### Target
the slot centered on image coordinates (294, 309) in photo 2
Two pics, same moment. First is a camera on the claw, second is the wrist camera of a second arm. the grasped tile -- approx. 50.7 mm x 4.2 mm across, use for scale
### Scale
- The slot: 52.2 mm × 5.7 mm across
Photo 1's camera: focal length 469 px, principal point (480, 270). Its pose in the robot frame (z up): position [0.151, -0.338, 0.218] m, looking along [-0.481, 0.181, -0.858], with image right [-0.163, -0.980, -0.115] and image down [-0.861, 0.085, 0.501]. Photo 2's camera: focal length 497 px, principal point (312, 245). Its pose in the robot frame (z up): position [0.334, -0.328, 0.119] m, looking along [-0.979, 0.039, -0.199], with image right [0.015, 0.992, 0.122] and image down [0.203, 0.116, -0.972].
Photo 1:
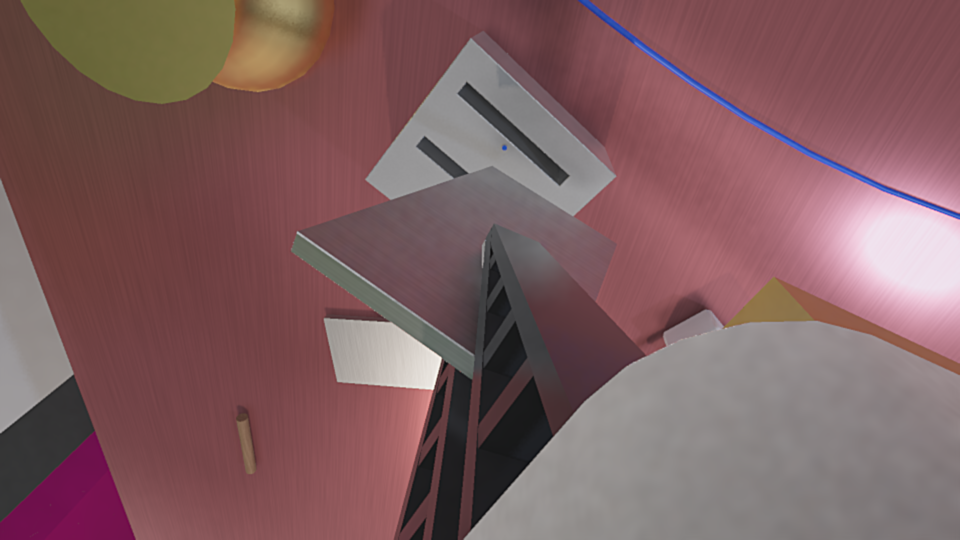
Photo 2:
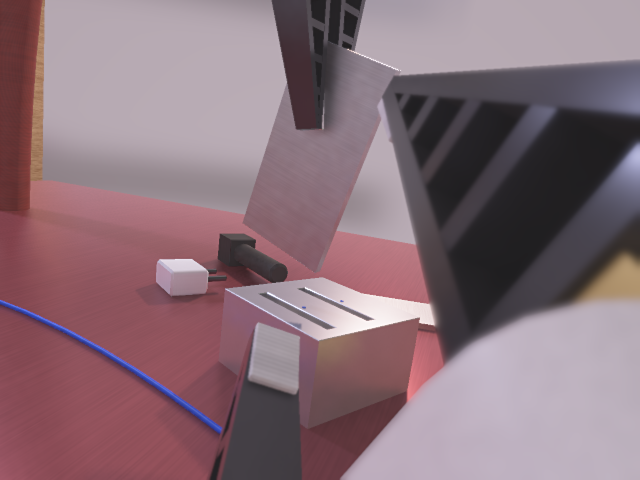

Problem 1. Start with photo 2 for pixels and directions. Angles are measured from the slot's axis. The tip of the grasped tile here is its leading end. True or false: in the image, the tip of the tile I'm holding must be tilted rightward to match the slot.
True
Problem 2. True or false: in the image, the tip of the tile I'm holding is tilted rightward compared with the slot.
False
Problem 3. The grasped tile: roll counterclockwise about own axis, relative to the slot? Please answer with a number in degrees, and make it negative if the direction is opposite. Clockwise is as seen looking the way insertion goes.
+15
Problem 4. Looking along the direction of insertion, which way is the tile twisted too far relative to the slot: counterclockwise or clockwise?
counterclockwise
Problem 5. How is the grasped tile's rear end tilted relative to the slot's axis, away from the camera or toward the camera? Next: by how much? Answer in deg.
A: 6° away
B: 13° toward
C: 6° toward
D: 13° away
B
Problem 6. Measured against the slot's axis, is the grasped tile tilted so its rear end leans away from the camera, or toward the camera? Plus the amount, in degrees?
toward, 13°
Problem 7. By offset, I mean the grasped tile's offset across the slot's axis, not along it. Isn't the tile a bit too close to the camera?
No
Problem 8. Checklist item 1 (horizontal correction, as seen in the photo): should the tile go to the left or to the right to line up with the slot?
Right
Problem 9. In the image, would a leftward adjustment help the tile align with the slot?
No
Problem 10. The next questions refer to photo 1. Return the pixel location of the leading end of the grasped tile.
(550, 208)
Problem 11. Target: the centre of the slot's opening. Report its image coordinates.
(515, 136)
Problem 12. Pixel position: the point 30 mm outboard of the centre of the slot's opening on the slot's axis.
(510, 160)
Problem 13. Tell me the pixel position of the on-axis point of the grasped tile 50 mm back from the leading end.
(506, 247)
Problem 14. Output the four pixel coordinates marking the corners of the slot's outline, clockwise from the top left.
(466, 81), (569, 176), (559, 186), (456, 93)
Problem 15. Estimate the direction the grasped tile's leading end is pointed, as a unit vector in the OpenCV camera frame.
[0.36, -0.31, 0.88]
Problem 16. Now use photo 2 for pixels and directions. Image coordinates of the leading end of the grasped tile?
(279, 246)
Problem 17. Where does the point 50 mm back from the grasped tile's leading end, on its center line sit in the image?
(312, 154)
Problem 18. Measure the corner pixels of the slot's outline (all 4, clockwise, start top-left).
(258, 293), (267, 292), (336, 327), (327, 329)
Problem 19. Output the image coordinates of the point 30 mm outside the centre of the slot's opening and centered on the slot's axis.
(302, 248)
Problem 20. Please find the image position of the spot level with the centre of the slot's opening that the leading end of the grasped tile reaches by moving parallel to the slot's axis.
(274, 294)
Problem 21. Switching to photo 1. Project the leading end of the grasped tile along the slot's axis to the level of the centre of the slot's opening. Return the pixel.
(549, 183)
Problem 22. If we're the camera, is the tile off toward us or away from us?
away from us
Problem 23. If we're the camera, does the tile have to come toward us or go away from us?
toward us
